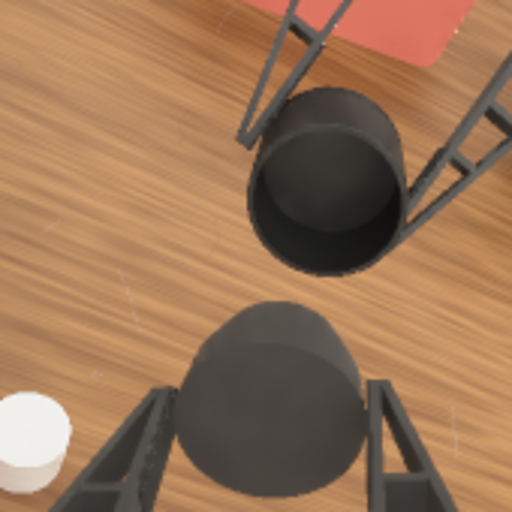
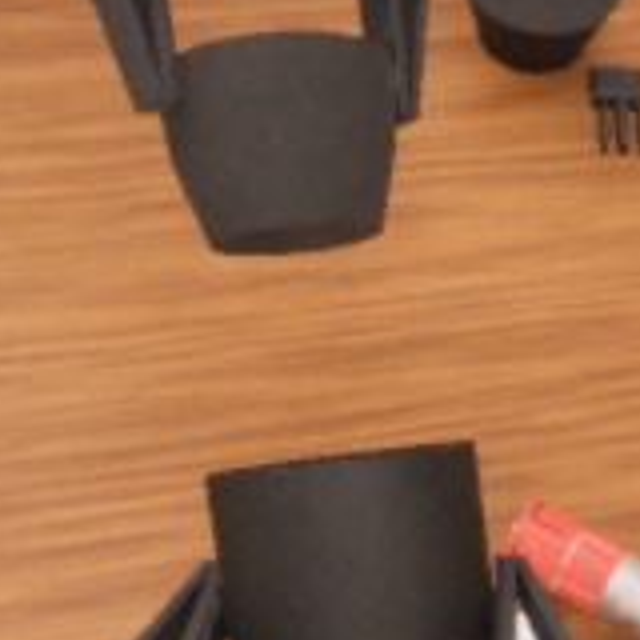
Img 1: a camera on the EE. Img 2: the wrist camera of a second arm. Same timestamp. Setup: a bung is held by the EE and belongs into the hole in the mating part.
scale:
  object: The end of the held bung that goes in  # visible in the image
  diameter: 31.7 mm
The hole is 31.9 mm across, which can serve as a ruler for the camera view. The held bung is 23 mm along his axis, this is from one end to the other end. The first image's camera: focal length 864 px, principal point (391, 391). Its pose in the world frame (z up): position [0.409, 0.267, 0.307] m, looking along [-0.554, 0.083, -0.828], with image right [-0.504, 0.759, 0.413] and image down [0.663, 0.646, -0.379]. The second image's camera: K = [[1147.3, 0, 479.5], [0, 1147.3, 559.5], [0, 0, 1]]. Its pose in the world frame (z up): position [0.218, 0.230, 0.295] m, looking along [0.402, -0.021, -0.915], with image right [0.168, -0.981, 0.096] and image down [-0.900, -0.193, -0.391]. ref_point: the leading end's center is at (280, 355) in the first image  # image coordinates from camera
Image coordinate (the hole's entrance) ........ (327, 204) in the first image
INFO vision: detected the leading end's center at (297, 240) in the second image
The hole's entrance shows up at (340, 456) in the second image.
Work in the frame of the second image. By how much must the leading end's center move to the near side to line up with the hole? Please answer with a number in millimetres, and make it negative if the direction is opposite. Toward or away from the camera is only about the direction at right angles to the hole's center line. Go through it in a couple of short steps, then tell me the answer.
The second image: leading end at (297, 240), hole at (340, 456)
The first image: leading end at (280, 355), hole at (327, 204)
Let g be the gap along the axis, d the offset away from the second image's camera, and s the offset to the right in the second image
s ≈ -1.7 mm
In the second image it looks 31.2 mm out along the axis: 1.0 g + 0.03 d = 31.2
In the first image it looks 29.8 mm out along the axis: 0.37 g + 0.85 d - 0.37 s = 29.8
Solving: g = 30.6 mm, d = 21.0 mm
Answer: 21.0
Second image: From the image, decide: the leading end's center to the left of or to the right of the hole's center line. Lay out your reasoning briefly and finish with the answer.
Leading end at (297, 240), hole at (340, 456)
Gap along the axis ≈ 30.6 mm
Pushed straight in, it lands at (327, 454)
Its miss has a component of 12.5 px left
Scale that way ≈ 7.34 px/mm
Offset = 12.5 / 7.34 = 1.7 mm
Answer: Left
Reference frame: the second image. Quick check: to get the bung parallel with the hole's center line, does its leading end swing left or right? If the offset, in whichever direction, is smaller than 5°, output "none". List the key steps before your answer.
Leading end at (297, 240)
20 mm back along its center line: (277, 95)
If it were straight, that would be at (277, 95)
The difference has a component of 0.5 px left
At about 7.19 px/mm, that's 0.5 / 7.19 = 0.1 mm
Its tail end leans asin(0.1 / 20) = 0° that way
Answer: none
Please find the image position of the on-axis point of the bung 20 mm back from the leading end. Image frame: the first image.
(272, 415)
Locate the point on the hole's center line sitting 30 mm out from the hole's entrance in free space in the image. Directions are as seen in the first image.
(322, 265)
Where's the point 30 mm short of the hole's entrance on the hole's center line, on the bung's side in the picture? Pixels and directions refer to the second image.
(307, 217)
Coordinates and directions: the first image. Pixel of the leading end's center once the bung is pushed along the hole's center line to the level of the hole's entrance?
(291, 285)
